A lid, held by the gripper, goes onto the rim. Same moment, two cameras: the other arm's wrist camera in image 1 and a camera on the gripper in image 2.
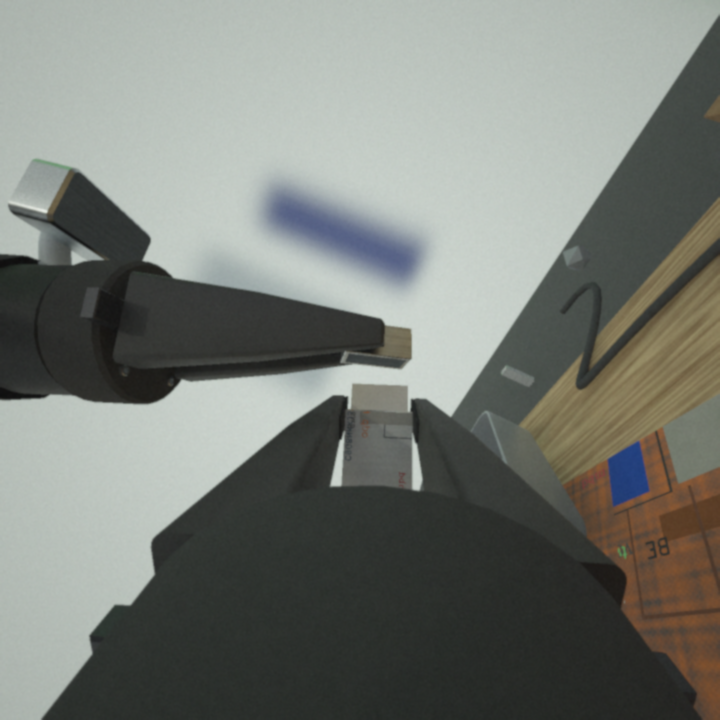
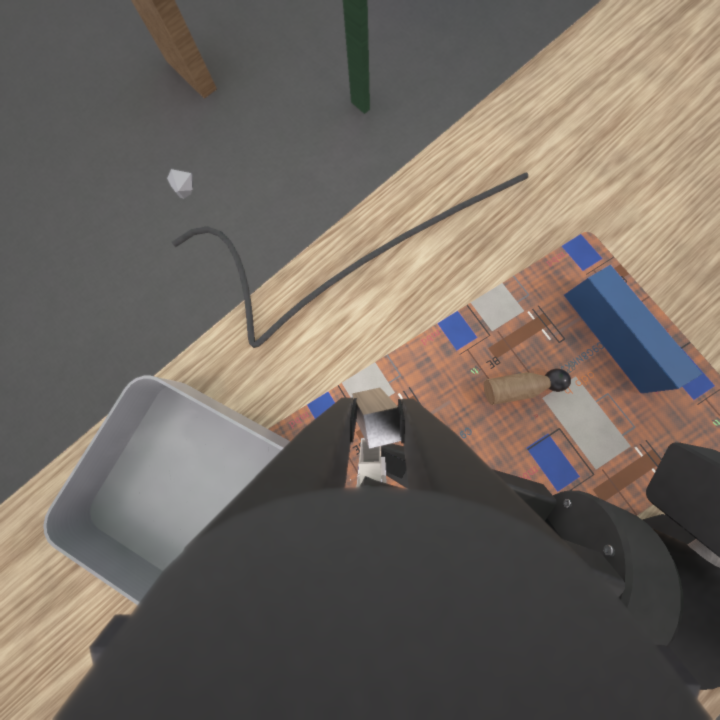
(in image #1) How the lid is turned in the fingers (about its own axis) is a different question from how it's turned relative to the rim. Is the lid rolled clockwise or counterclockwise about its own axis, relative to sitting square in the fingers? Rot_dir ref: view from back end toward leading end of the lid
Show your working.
Across its leading end, its midline runs from (342, 357) to (406, 364)
Square in the fingers, that would run from (342, 360) to (408, 362)
So it's rolled about 14° counterclockwise
Final answer: Counterclockwise
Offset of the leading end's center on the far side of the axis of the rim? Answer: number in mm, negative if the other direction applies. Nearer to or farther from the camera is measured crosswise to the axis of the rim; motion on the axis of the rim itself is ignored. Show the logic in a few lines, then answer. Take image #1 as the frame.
Image #1: leading end at (375, 361), rim at (379, 386)
Image #2: leading end at (377, 430), rim at (370, 449)
Let g be the gap along the axis, d the offset away from image #1's camera, and s the offset to the right in image #1
s ≈ -2.6 mm
In image #1 it looks 12.3 mm out along the axis: 0.98 g - 0.2 d = 12.3
In image #2 it looks 4.6 mm across the axis (right is positive): -1.0 d + 0.05 s = 4.6
Solving: g = 11.6 mm, d = -4.7 mm
Final answer: -4.7
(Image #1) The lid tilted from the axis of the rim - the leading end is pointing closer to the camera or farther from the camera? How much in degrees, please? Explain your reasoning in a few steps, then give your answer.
Leading end at (375, 361)
10 mm back along its center line: (375, 342)
If it were straight, that would be at (375, 342)
The difference has a component of 0.6 px farther from the camera
At about 0.66 px/mm, that's 0.6 / 0.66 = 0.9 mm
Its back end leans asin(0.9 / 10) = 5° that way, so its leading end points closer to the camera
Final answer: 5° closer
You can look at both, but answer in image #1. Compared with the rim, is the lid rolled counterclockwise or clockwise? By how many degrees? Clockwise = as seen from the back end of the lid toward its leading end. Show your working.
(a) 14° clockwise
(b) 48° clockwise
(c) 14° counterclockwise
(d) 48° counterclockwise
Across its leading end, its midline runs from (342, 357) to (406, 364)
Matched to the rim, that would run from (342, 360) to (408, 362)
So it's rolled about 14° counterclockwise
Final answer: c
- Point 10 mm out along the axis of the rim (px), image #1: (380, 367)
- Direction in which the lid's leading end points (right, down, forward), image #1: [-0.05, 0.93, -0.36]
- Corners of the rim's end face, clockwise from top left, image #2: (361, 438), (379, 437), (380, 463), (358, 464)
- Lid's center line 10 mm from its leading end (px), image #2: (374, 411)
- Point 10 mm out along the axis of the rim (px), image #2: (368, 431)
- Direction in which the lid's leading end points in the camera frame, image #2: [0.16, 0.96, 0.21]
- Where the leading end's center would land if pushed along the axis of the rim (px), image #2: (379, 451)
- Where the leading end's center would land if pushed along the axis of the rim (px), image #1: (374, 384)
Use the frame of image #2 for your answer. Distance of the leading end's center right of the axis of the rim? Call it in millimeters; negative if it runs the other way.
4.6
